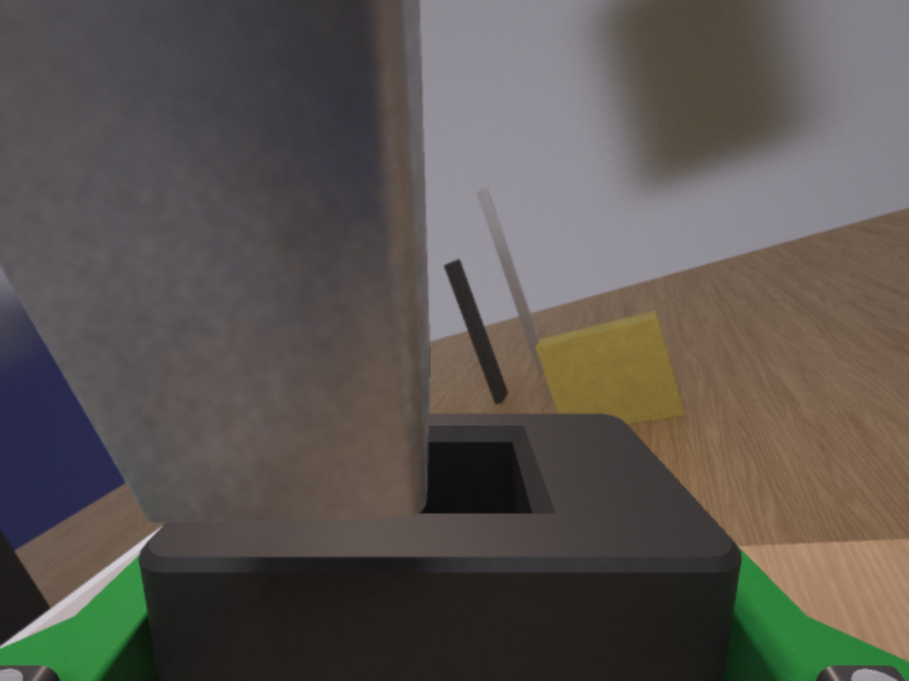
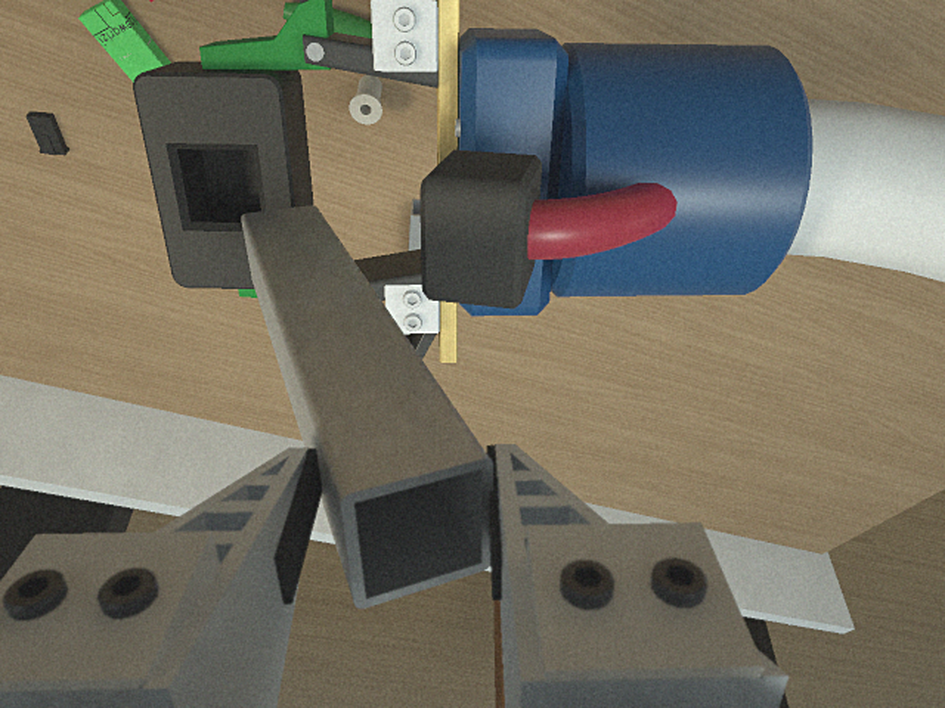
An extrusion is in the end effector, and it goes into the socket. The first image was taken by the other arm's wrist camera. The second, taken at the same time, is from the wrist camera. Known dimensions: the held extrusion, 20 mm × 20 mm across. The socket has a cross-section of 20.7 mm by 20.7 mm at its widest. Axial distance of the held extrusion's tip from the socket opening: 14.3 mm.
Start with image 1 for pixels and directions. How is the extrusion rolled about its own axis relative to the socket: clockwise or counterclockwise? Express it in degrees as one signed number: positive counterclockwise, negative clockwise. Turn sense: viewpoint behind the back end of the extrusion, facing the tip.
2
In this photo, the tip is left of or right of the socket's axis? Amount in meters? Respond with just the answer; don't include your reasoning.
0.0138 m left
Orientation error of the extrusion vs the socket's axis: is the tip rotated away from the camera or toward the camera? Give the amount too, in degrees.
21° away
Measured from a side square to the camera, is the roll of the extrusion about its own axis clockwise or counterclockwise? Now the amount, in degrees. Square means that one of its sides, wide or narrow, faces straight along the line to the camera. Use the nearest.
20° clockwise
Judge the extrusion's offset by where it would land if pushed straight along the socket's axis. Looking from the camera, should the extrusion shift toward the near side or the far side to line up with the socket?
Far side
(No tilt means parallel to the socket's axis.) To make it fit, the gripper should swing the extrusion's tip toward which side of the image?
Left
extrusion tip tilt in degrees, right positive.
3
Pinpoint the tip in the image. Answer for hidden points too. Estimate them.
[314, 420]
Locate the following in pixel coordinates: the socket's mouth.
[446, 461]
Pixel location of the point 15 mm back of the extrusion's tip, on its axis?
[279, 261]
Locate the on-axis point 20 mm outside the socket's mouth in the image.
[445, 316]
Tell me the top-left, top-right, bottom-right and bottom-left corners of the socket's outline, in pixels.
[381, 430], [512, 430], [534, 503], [354, 503]
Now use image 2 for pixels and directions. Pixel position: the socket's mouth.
[219, 189]
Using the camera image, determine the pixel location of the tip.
[285, 245]
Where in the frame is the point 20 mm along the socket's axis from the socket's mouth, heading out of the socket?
[194, 210]
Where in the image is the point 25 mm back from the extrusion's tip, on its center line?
[301, 279]
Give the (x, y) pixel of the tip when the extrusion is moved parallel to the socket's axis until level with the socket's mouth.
[296, 228]
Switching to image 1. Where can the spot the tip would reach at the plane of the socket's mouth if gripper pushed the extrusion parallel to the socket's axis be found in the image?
[324, 562]
